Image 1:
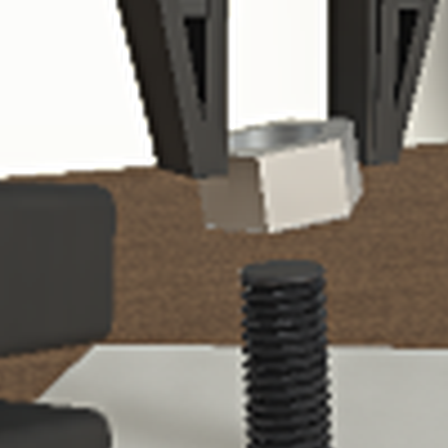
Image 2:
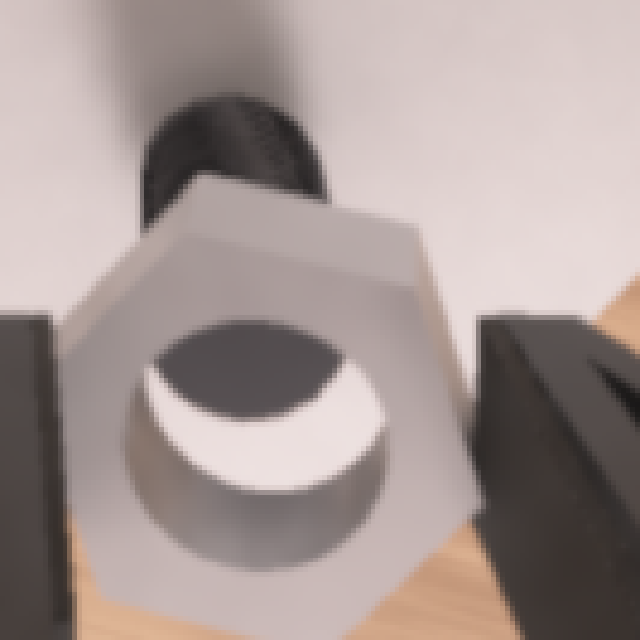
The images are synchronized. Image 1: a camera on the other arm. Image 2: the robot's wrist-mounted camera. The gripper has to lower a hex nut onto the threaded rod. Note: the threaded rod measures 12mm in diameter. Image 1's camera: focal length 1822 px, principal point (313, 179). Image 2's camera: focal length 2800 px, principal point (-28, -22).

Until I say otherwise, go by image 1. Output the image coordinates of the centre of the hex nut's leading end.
(284, 211)
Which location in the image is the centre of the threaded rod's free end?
(282, 268)
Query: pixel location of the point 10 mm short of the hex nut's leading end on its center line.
(274, 137)
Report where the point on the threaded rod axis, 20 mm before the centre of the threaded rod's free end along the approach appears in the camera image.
(276, 119)
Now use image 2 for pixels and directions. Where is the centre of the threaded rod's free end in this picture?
(247, 323)
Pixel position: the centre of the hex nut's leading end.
(268, 373)
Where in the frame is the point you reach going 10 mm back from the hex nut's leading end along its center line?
(255, 445)
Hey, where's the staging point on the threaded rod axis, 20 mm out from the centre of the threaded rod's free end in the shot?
(264, 464)
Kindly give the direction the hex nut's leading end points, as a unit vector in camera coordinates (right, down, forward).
[0.17, -0.21, 0.96]
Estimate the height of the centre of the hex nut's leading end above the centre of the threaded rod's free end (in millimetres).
7.7 mm
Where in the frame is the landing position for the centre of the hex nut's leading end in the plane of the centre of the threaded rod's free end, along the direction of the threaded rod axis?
(261, 323)
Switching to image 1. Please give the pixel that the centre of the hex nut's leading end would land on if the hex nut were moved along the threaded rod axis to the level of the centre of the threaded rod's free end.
(287, 267)
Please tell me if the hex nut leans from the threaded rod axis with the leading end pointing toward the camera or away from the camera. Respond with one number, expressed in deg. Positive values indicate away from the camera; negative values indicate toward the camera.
3
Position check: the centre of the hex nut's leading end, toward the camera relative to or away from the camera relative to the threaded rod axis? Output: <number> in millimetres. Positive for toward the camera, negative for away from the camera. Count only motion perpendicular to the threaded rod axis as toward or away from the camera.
-0.4
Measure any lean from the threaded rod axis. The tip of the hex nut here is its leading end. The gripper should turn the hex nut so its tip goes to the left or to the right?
So the tip goes to the left.
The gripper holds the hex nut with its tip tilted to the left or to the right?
The tip is tilted to the right.
